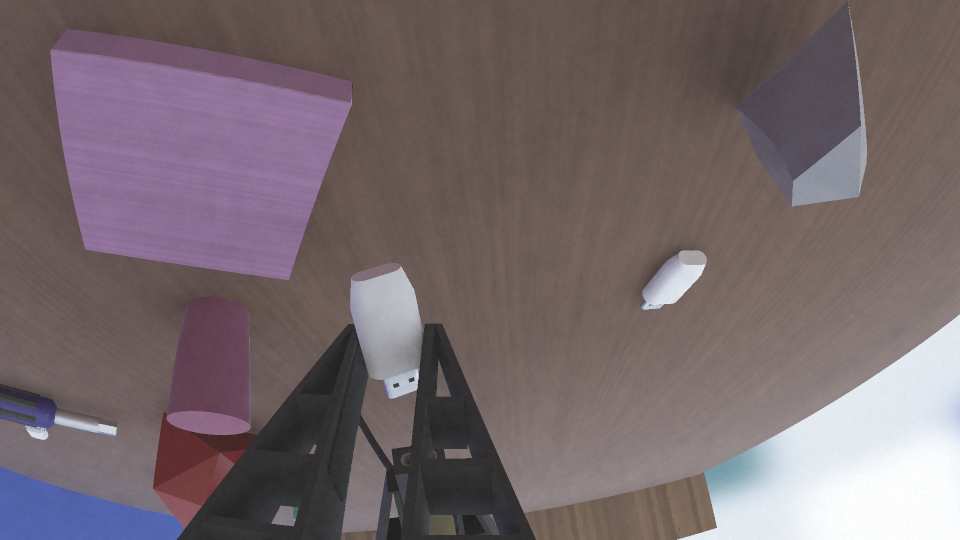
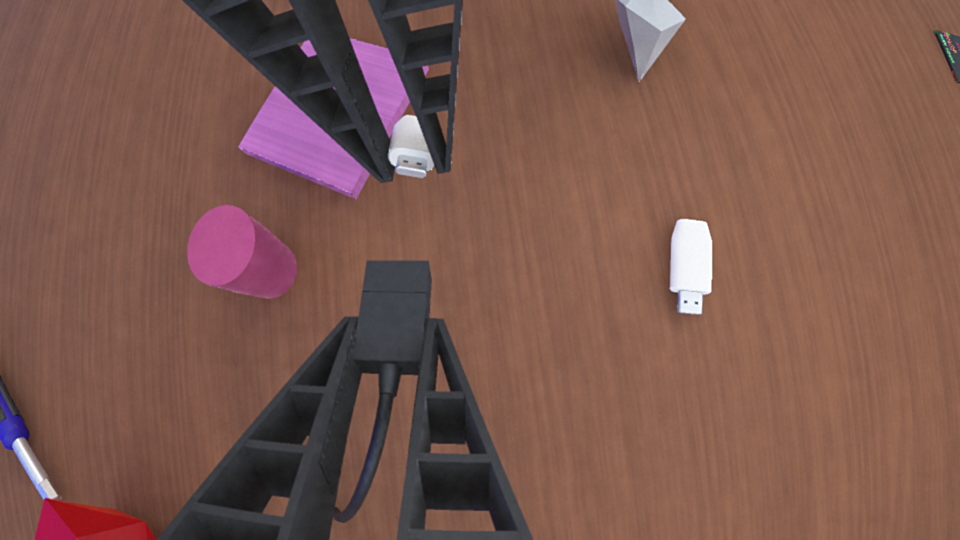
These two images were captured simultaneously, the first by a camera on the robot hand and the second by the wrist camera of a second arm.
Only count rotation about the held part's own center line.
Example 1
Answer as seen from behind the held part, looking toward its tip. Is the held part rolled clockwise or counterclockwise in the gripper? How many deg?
counterclockwise, 26.0°
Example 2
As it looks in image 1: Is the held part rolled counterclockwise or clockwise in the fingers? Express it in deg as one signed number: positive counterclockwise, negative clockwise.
26.0
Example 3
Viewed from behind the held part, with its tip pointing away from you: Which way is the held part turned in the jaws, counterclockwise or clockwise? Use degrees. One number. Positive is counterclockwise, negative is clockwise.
26.0
